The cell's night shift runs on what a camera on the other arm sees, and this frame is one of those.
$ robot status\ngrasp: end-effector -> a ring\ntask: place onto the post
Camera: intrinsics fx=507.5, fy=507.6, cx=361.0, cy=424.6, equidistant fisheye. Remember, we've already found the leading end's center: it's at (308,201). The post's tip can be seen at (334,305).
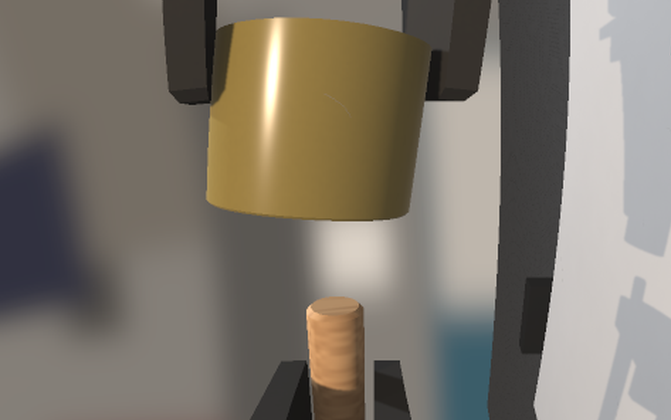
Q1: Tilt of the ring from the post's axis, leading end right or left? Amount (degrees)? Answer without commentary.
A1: 7 degrees left
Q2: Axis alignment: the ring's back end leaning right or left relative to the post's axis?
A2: right
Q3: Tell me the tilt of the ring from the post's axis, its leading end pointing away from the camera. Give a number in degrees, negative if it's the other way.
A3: -3
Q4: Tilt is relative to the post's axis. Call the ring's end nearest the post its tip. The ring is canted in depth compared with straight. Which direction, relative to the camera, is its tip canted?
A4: Toward the camera
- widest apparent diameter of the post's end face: 48 px
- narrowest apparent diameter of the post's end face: 19 px
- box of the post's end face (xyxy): [310, 296, 358, 315]
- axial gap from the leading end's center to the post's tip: 15 mm
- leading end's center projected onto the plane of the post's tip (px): (313,305)
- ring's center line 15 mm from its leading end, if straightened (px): (303,87)
